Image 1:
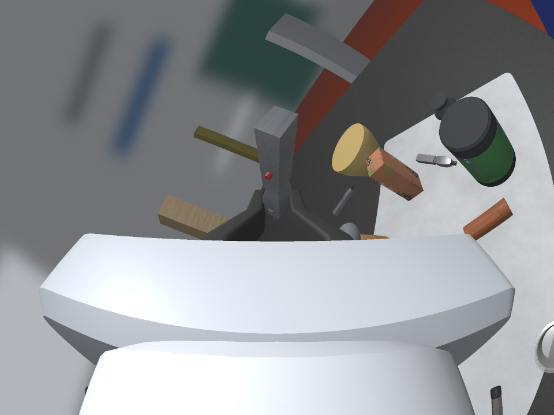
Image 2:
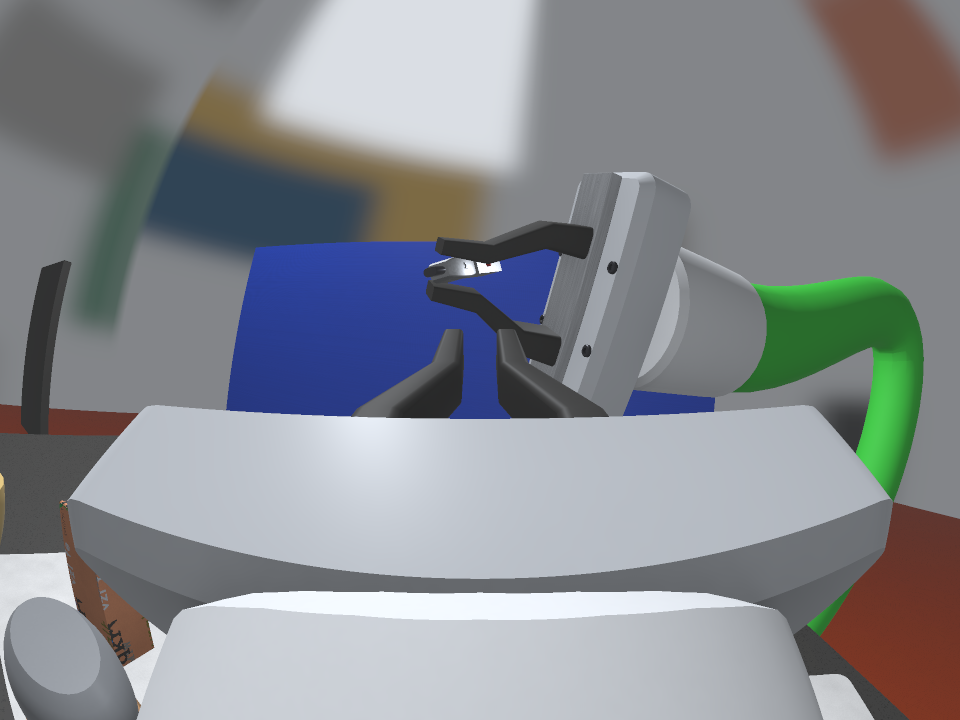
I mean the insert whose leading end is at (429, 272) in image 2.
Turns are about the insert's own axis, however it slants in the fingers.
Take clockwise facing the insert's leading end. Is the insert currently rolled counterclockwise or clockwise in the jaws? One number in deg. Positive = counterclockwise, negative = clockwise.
30
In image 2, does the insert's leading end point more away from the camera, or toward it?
toward
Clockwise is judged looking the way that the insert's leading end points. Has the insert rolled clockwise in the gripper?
yes
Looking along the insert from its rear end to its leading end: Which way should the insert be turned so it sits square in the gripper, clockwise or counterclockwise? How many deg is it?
counterclockwise, 30°
